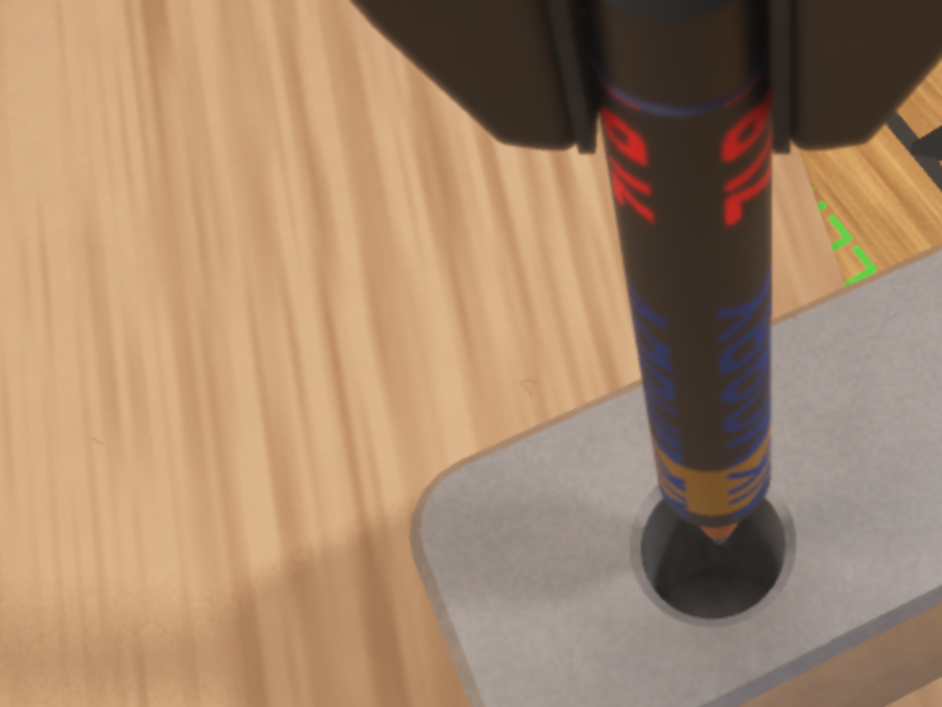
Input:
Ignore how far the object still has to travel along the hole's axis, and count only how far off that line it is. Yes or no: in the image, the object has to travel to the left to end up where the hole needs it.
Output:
Yes
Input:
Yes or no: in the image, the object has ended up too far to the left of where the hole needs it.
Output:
No
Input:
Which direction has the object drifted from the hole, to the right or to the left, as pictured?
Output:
It has drifted to the right.
